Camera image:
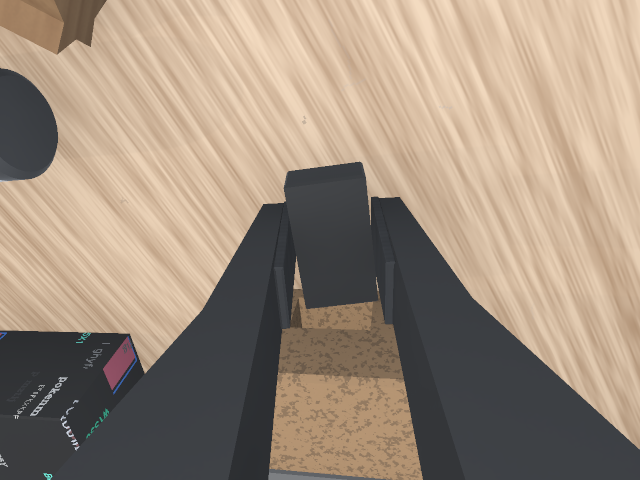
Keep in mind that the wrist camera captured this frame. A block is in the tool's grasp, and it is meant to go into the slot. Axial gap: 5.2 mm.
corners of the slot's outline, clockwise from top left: (298, 297), (373, 299), (370, 330), (288, 327)
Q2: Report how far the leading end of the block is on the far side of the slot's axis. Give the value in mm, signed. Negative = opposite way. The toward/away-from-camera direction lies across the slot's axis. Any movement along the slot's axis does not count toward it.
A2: 1.7
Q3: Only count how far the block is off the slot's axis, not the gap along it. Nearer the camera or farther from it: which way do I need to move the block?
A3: Nearer the camera.
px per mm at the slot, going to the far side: 2.0
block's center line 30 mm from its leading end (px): (328, 203)
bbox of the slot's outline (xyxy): [288, 297, 373, 330]
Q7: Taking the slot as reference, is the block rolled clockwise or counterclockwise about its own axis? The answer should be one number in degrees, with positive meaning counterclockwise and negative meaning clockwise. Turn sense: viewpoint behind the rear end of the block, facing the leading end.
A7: 9
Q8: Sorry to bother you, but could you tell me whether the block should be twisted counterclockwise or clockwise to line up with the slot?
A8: Clockwise
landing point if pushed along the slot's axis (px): (342, 308)
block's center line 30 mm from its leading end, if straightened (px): (335, 204)
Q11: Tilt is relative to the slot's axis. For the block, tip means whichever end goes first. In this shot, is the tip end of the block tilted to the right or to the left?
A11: It's tilted to the right.
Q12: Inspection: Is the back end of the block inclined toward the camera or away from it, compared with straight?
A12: The back end is inclined 2° away from the camera.
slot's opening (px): (332, 312)
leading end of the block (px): (341, 294)
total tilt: 4 degrees
